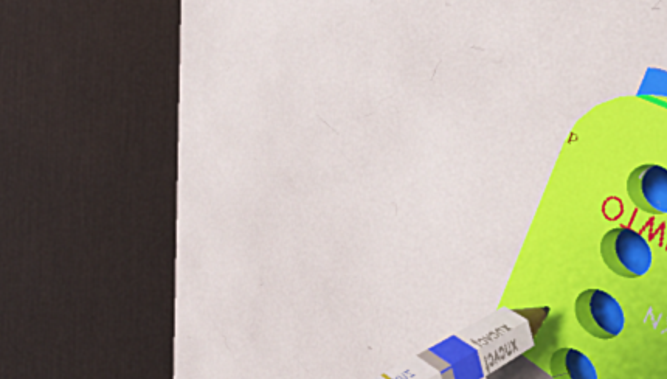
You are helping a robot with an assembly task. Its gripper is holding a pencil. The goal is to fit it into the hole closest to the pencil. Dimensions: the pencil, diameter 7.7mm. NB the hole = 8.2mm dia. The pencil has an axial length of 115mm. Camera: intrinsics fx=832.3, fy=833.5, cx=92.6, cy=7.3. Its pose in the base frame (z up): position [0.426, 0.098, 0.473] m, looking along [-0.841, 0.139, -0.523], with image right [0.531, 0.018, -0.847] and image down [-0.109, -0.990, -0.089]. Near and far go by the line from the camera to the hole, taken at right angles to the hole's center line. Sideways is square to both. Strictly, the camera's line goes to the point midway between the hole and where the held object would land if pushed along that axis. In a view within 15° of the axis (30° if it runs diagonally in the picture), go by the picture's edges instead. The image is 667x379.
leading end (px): (548, 308)
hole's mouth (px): (598, 313)
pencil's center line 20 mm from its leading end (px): (484, 346)
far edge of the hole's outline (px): (576, 317)
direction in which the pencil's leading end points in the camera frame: [0.81, -0.08, 0.58]
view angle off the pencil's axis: 34°
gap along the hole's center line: 11.6 mm
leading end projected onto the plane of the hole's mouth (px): (585, 301)
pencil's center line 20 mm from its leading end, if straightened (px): (475, 321)
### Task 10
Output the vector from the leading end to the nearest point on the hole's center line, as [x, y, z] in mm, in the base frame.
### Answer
[2.1, -1.6, 0.0]
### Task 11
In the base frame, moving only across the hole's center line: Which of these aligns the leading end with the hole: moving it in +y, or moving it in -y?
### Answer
-y
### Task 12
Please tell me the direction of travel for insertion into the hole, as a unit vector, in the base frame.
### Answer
[0.00, 0.00, -1.00]
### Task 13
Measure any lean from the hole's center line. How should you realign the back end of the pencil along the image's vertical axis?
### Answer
Tilt it up
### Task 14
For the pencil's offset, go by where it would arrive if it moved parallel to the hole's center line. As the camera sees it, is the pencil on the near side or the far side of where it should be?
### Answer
the far side
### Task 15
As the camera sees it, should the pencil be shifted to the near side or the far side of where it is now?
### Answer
the near side
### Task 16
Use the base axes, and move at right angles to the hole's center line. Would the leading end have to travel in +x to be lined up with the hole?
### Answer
yes
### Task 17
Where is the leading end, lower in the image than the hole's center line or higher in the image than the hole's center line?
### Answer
higher
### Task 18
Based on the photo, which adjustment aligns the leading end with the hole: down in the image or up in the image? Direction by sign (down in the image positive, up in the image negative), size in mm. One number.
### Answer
2.2
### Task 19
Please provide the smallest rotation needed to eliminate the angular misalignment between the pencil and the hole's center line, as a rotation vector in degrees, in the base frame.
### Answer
[-10, -3, 0]
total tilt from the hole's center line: 11°
